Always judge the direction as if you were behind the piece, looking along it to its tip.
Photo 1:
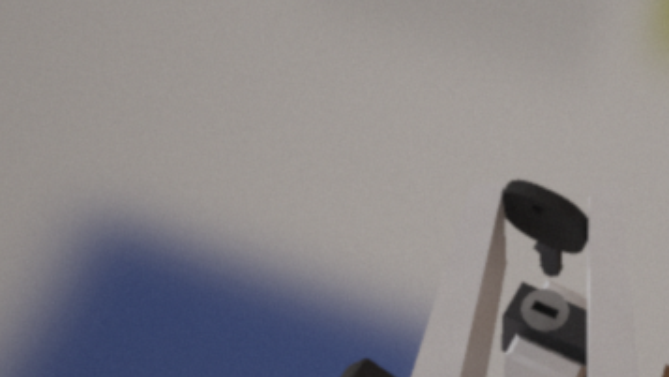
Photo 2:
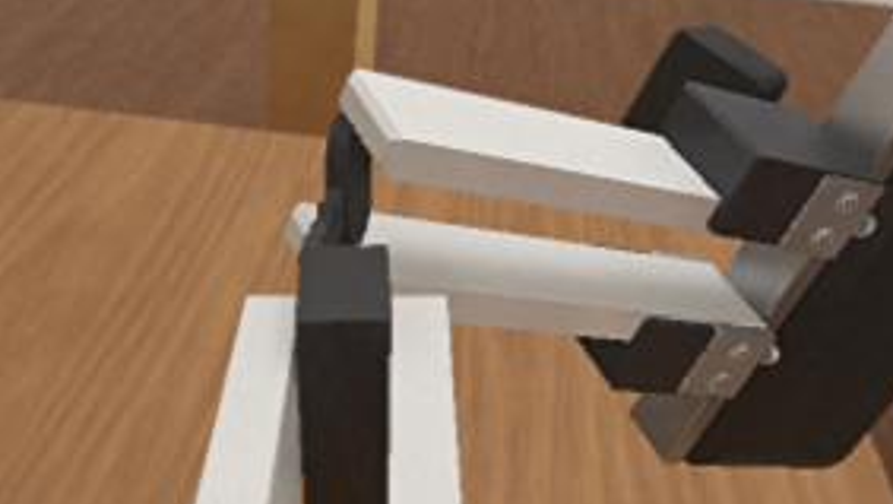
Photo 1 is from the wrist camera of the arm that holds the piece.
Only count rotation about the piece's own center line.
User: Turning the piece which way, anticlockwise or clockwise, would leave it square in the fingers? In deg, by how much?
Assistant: Anticlockwise, 26°
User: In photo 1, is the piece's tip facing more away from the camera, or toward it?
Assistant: Away
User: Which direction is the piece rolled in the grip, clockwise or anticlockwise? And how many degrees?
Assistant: Clockwise, 26°
